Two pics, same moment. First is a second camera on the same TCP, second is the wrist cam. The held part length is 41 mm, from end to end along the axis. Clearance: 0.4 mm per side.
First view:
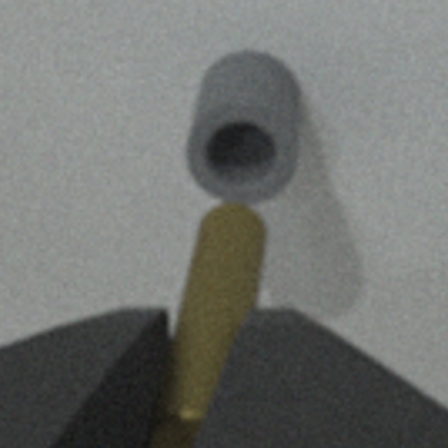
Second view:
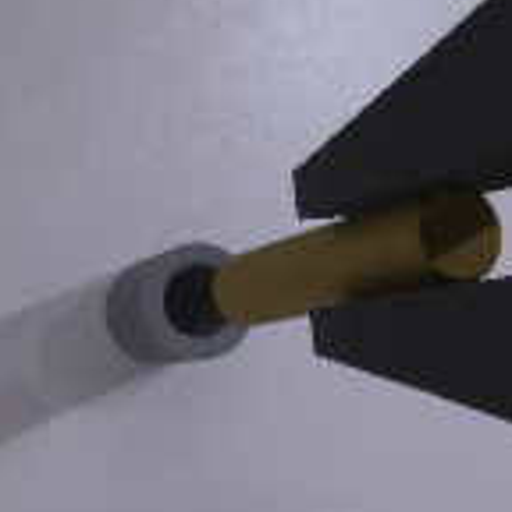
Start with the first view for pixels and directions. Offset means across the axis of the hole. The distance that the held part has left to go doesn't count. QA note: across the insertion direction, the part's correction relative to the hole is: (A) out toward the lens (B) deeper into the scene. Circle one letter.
A
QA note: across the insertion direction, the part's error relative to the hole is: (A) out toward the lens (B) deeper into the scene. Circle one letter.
B
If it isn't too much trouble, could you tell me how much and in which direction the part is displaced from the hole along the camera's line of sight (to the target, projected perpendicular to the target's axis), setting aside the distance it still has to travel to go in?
0.6 mm away from the camera
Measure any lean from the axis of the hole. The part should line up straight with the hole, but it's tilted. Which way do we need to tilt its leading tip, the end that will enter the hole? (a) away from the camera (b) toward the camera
b
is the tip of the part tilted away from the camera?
yes
